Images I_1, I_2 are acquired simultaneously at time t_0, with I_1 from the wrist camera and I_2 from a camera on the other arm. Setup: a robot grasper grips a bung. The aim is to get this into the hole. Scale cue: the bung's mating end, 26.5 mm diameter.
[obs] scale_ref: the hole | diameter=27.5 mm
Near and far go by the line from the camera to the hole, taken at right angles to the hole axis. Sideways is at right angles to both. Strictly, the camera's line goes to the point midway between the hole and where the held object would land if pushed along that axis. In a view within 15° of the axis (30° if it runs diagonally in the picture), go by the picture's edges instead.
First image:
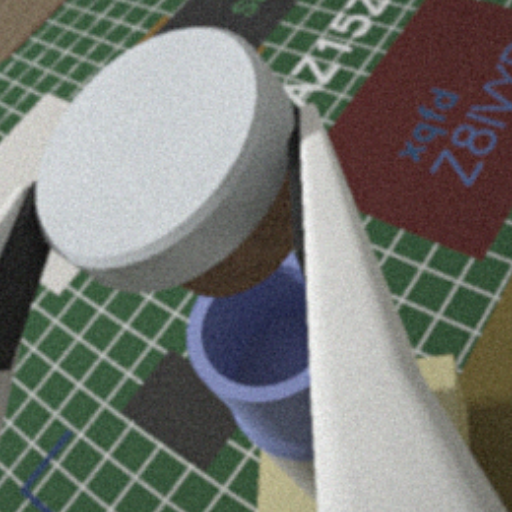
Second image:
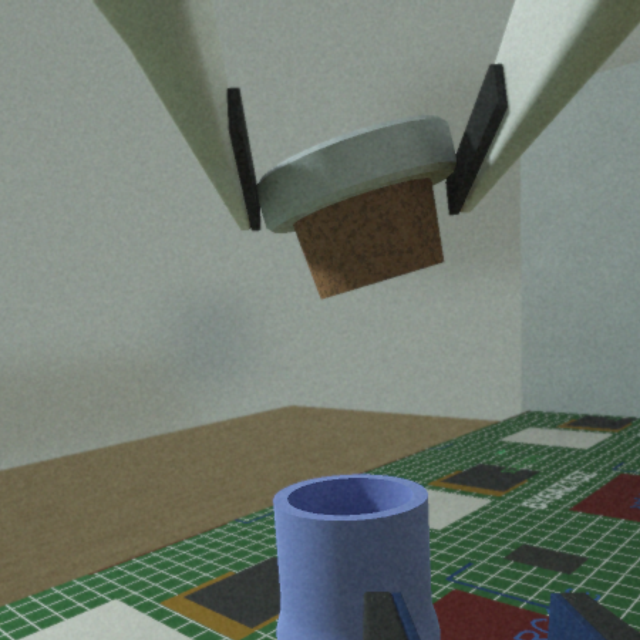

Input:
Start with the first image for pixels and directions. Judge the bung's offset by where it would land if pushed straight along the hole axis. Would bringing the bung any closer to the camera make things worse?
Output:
Yes
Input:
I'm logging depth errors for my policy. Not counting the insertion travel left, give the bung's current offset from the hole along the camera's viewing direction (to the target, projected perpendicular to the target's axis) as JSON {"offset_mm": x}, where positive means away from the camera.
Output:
{"offset_mm": -10}
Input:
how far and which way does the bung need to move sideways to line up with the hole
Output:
5 mm left
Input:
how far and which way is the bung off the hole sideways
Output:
5 mm right
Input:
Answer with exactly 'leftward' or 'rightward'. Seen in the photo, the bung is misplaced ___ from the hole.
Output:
rightward
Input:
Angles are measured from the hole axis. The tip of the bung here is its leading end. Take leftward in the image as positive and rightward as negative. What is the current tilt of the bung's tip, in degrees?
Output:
-11.9°
